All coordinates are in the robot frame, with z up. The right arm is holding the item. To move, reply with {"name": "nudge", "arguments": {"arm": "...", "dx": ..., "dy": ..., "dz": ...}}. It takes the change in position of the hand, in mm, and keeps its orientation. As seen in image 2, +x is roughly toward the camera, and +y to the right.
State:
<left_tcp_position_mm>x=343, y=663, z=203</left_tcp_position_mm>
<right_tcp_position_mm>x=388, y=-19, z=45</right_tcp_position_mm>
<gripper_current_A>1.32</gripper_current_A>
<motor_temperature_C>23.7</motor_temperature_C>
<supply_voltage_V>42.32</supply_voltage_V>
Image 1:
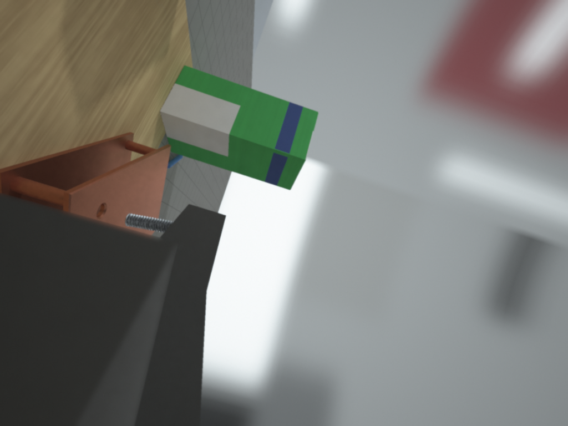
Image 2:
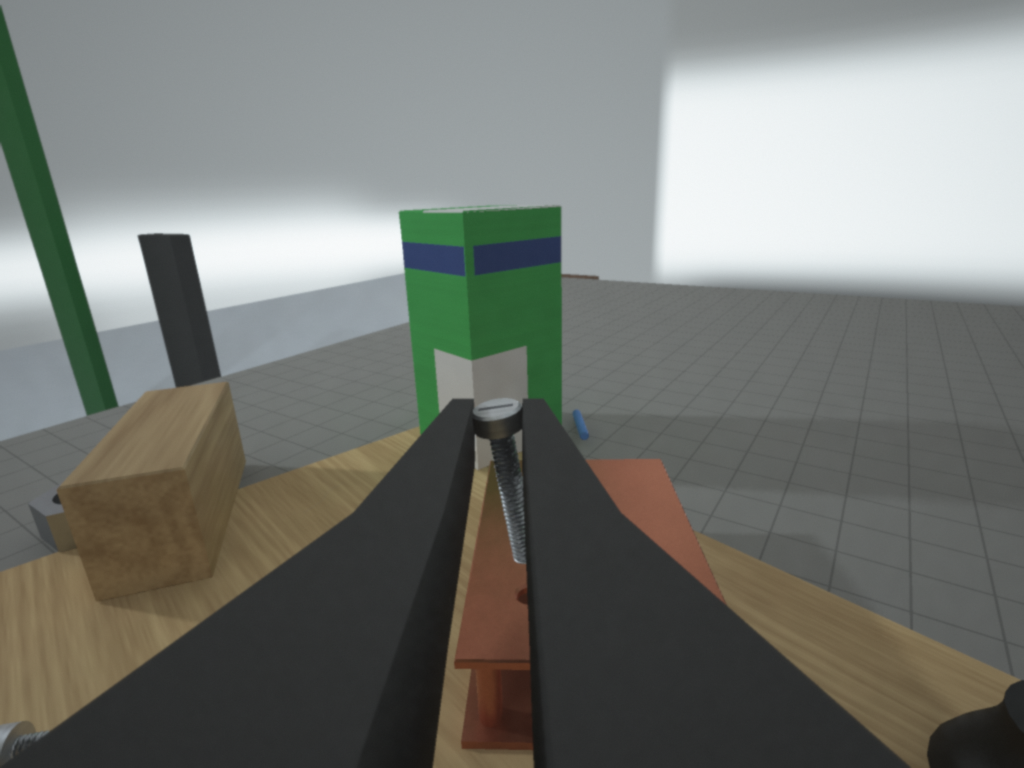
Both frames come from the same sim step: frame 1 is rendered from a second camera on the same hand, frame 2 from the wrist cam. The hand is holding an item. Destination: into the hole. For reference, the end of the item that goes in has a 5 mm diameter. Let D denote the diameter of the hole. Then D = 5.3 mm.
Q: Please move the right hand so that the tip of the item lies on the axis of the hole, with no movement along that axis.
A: {"name": "nudge", "arguments": {"arm": "right", "dx": -1, "dy": 1, "dz": 0}}
